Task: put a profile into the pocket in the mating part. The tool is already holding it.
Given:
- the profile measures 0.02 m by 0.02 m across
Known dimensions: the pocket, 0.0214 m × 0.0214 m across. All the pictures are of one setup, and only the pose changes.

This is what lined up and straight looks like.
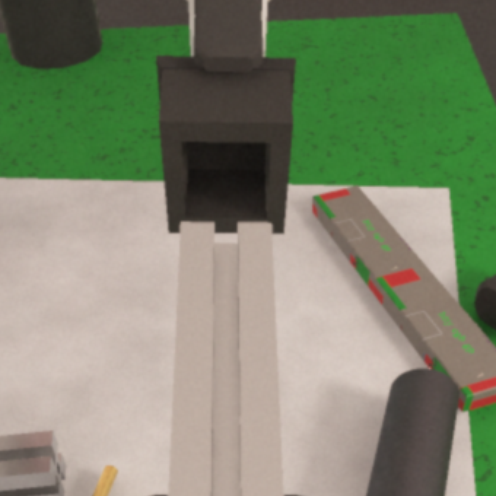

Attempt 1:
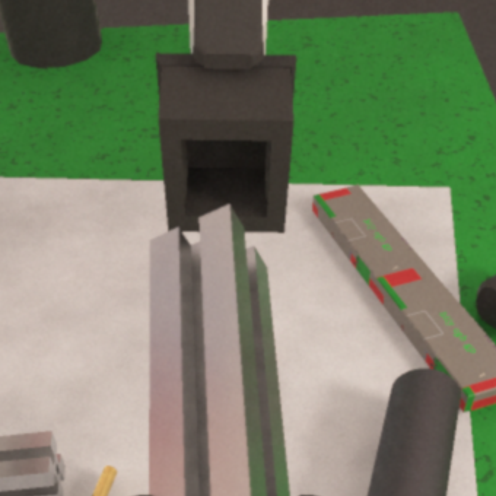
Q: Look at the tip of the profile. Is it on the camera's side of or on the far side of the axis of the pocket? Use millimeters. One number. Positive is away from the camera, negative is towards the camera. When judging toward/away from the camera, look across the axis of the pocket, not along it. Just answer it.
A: 0

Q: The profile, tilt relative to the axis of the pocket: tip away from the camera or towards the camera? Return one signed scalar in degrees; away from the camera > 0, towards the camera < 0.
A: -1

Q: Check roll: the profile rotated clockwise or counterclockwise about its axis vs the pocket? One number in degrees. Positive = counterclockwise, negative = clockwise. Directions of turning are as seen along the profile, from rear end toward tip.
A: 27

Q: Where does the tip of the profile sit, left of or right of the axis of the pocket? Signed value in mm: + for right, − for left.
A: -4

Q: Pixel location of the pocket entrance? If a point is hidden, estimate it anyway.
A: (226, 180)

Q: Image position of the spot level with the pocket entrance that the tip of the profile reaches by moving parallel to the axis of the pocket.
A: (211, 179)

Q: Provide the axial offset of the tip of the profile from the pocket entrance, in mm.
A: 26

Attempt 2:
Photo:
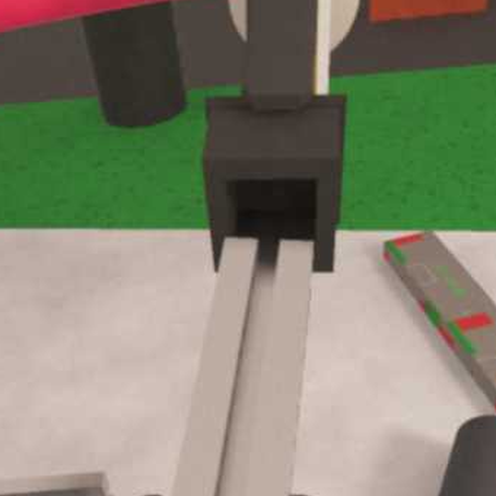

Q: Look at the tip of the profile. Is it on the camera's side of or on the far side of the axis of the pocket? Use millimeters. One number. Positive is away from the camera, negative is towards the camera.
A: 5

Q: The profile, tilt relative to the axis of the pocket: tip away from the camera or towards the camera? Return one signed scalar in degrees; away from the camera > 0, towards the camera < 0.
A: 0

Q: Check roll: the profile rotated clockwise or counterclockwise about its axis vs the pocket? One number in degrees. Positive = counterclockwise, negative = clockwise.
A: -2

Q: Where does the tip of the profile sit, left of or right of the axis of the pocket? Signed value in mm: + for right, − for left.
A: 1

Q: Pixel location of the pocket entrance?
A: (271, 220)

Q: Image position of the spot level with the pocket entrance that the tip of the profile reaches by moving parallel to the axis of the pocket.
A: (272, 236)

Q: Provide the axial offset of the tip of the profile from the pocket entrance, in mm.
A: 15

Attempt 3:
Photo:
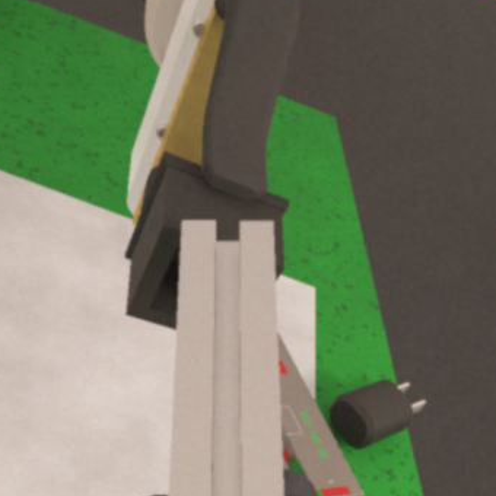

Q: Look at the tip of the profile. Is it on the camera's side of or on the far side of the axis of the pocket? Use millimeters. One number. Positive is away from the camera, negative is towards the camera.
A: -16

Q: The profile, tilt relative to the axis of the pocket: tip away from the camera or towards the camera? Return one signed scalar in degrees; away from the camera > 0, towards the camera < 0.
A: 0

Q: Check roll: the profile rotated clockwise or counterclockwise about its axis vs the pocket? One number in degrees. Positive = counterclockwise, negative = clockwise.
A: 23

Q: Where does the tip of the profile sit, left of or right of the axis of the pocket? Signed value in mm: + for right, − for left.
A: 6

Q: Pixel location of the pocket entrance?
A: (202, 292)

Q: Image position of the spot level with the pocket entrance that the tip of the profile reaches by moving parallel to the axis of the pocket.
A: (227, 241)

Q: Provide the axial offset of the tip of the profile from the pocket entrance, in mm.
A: 5

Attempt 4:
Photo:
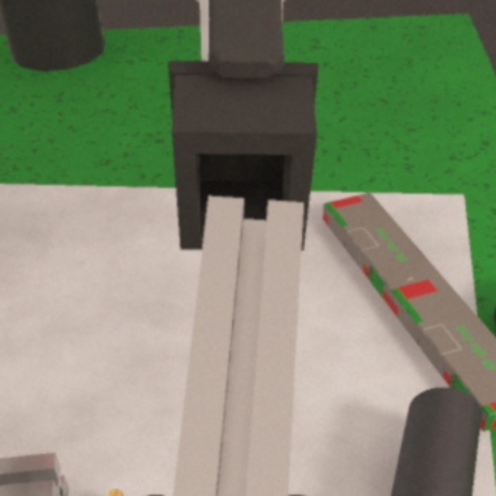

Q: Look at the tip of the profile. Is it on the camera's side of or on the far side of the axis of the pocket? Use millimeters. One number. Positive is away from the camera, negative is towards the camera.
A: 0

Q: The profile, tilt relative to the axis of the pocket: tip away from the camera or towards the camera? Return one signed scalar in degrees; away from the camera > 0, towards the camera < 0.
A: -6

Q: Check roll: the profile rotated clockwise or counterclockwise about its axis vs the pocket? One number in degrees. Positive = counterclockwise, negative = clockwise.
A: 0

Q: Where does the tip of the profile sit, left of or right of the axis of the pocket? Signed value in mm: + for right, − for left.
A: 2

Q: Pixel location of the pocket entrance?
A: (243, 196)

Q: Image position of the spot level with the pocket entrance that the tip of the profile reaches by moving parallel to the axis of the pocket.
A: (253, 194)

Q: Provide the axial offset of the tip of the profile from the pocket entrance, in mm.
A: 14
